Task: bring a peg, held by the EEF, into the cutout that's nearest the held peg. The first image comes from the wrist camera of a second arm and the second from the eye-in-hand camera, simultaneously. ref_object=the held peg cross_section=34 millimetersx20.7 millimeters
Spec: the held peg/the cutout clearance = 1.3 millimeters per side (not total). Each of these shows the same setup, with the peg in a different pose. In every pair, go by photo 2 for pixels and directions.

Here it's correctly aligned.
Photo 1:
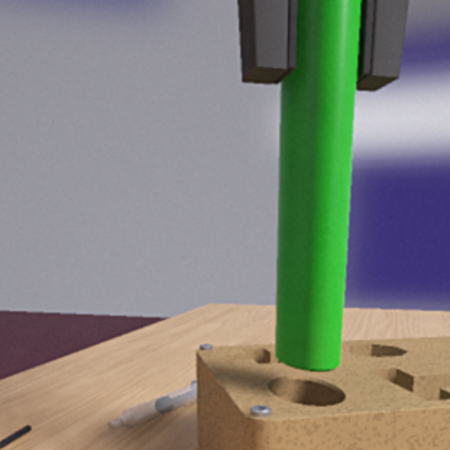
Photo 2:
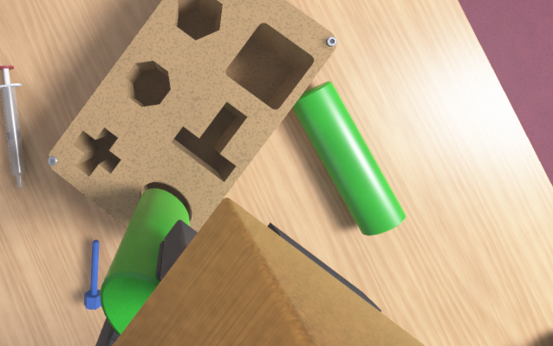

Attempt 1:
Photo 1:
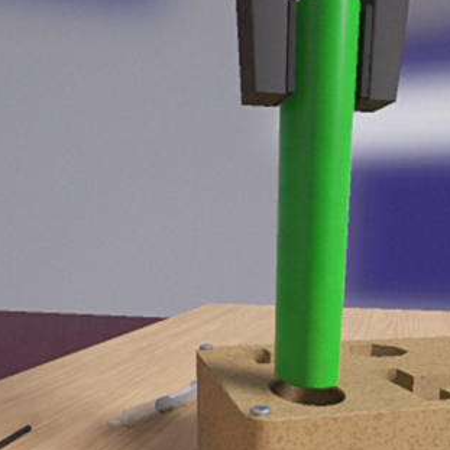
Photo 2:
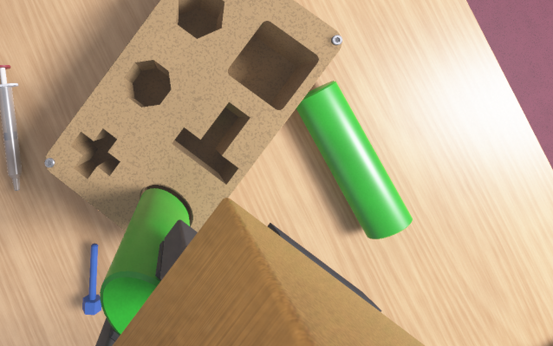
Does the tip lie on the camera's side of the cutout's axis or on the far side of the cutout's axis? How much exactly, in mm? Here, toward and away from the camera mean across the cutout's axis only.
0 mm

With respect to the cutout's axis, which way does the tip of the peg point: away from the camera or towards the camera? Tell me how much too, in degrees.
0°

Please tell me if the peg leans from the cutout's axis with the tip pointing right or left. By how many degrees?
0°
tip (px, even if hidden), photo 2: (164, 209)

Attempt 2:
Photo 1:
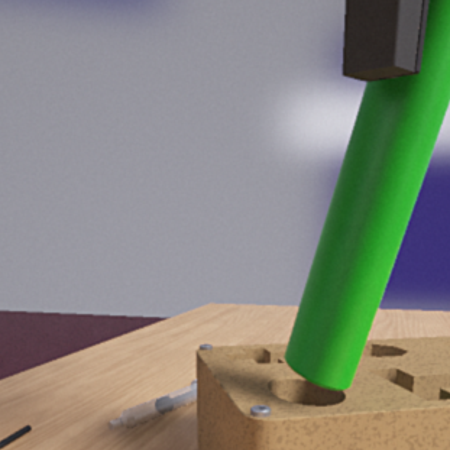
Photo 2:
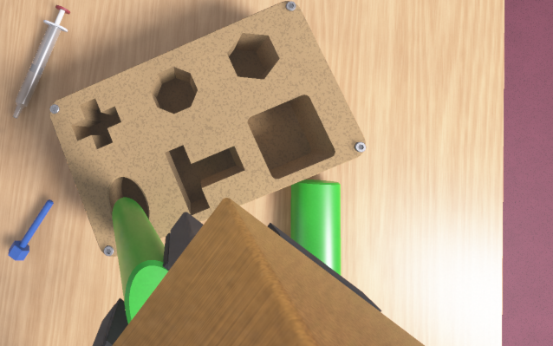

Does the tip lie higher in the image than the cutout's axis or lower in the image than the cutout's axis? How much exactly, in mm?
10 mm lower

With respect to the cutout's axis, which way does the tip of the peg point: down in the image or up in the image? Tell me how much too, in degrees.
0°

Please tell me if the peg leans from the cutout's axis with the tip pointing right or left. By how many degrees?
15° left
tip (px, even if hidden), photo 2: (130, 223)

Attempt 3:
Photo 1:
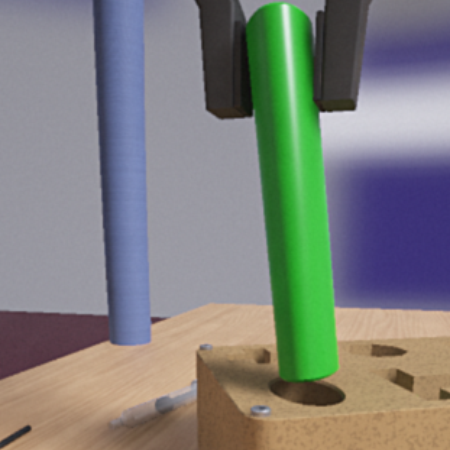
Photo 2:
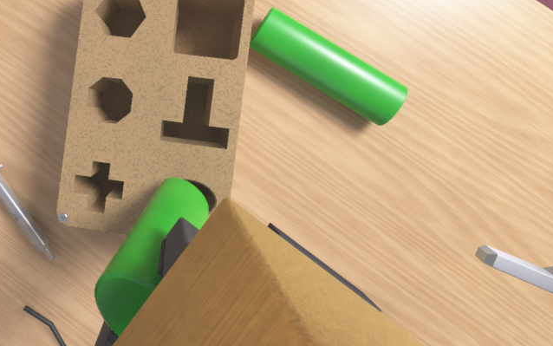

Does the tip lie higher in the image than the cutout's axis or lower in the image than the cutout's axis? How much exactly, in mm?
2 mm higher

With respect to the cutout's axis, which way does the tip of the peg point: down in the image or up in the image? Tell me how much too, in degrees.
4° up

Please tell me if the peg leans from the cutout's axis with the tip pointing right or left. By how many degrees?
7° right
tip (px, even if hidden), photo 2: (184, 198)
